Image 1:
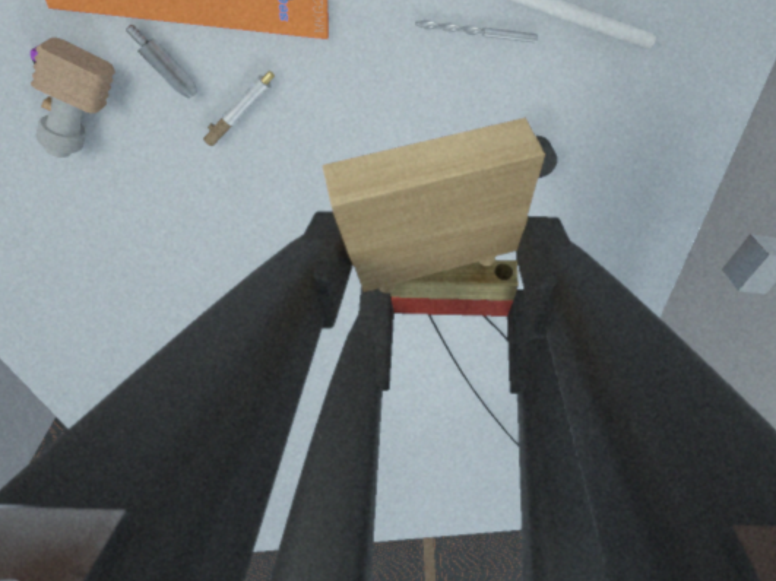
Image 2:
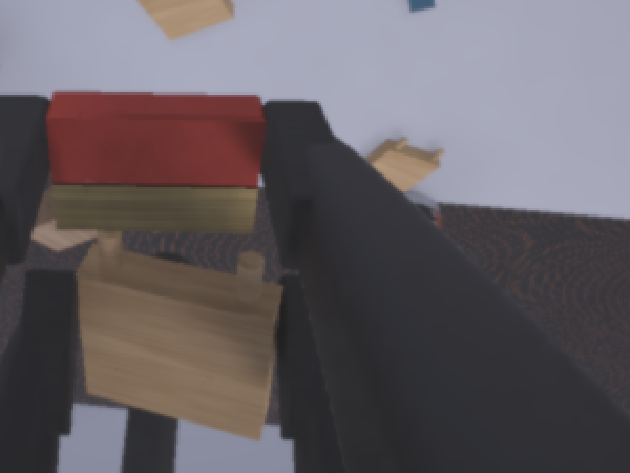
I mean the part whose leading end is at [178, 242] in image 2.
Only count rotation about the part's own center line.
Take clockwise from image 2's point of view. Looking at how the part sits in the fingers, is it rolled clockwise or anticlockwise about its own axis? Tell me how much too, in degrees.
17.4° clockwise
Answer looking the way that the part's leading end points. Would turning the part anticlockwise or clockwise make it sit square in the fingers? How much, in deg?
17.4° clockwise
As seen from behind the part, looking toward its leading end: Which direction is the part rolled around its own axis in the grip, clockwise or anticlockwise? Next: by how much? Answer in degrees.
17.4° anticlockwise
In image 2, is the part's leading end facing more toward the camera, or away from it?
toward
